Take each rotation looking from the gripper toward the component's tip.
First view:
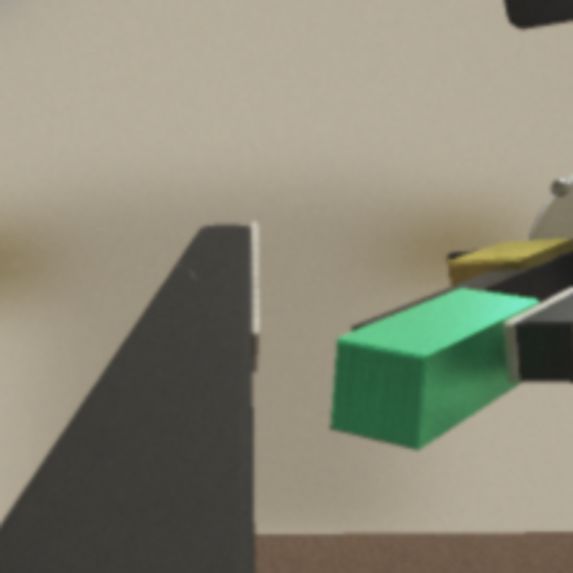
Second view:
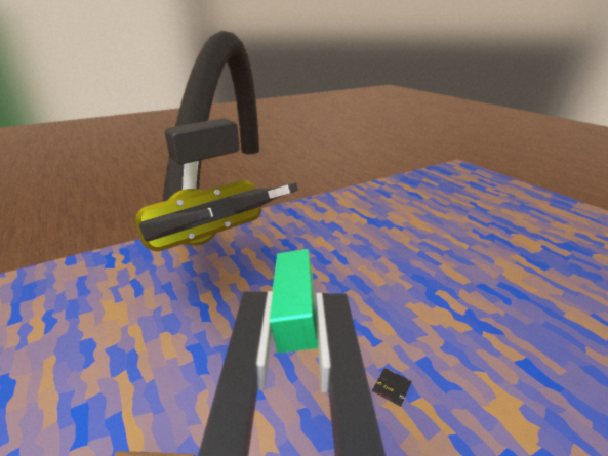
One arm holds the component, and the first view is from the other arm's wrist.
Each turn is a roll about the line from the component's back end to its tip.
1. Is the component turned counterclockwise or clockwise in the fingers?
counterclockwise

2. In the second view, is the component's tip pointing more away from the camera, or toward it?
away
